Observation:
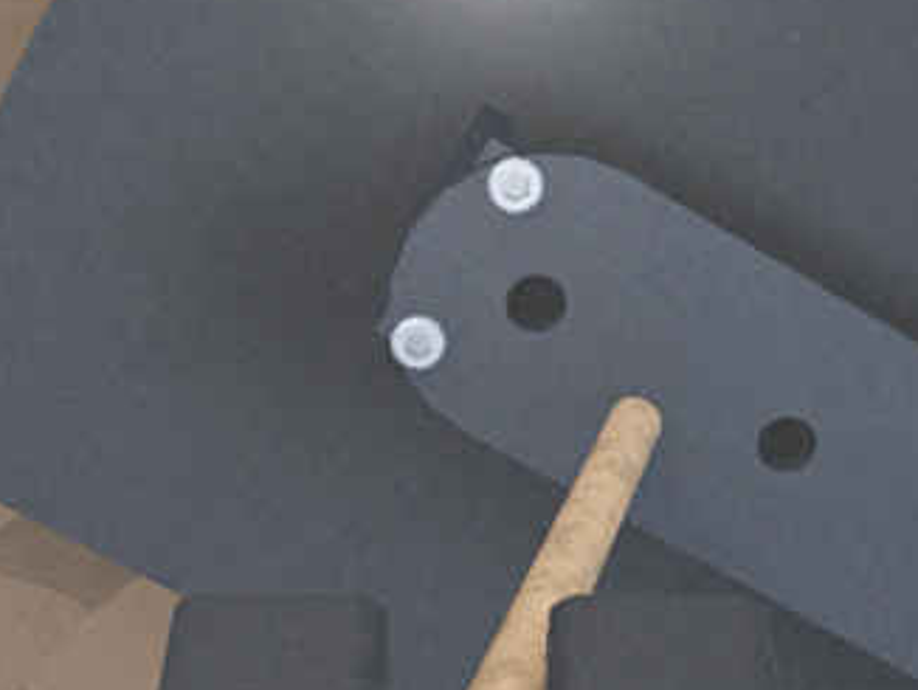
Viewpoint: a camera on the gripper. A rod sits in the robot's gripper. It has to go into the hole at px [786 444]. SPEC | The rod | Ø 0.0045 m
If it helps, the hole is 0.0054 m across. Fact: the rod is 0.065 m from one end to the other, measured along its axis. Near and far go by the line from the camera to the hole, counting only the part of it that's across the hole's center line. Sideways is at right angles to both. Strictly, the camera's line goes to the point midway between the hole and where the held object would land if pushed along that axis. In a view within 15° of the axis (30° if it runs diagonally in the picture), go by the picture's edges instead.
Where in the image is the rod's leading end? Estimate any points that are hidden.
(636, 418)
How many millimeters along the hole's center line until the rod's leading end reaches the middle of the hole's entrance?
0.8 mm
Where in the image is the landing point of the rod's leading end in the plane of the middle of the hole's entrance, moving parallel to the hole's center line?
(635, 415)
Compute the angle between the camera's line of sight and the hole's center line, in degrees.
28.1
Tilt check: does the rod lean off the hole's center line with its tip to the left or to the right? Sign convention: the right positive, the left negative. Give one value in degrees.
18.6
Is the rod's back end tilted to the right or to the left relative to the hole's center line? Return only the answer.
Left
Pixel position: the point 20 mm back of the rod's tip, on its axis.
(584, 531)
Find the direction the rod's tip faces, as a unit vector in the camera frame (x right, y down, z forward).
[0.33, -0.29, 0.90]
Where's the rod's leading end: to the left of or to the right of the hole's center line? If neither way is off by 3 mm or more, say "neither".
Left
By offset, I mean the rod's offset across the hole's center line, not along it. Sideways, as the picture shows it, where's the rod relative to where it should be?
Too far left
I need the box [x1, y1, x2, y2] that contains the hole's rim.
[757, 417, 816, 471]
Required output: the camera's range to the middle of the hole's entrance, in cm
12.8 cm
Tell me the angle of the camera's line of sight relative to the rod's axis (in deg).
27.8
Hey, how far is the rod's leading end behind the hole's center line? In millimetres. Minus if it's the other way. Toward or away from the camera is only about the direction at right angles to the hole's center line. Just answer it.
-8.6
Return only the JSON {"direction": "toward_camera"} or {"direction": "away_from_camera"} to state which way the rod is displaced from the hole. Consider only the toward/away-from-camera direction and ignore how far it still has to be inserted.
{"direction": "toward_camera"}
